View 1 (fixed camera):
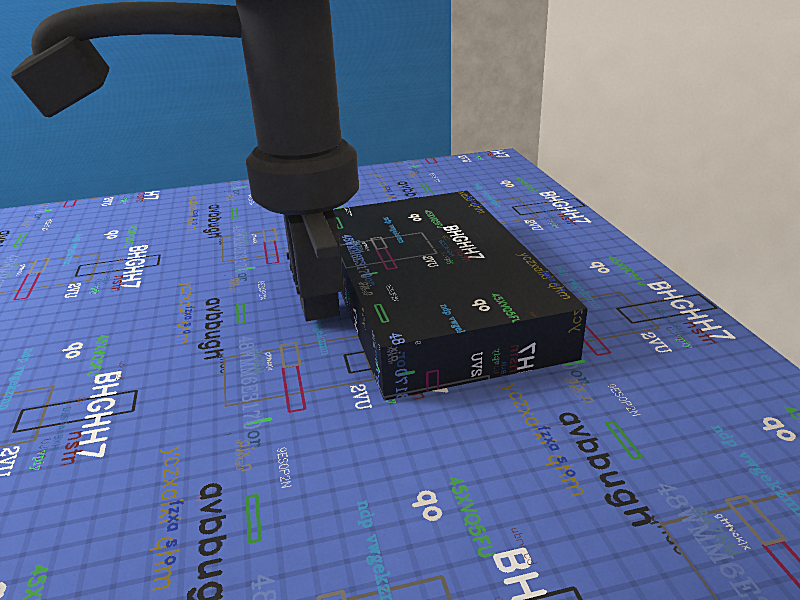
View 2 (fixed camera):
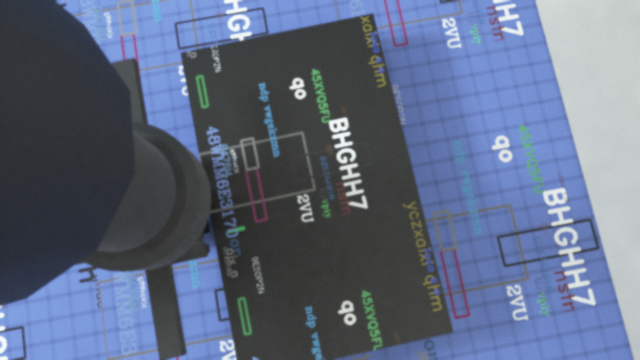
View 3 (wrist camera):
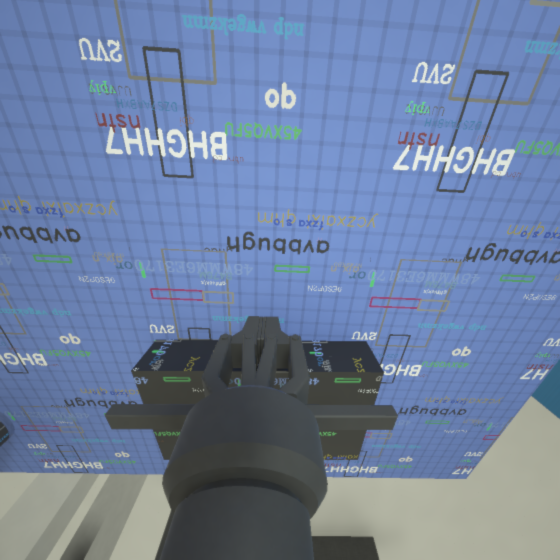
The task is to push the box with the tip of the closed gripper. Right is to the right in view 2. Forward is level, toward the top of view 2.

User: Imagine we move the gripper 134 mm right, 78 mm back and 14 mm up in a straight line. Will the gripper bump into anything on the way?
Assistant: Yes.
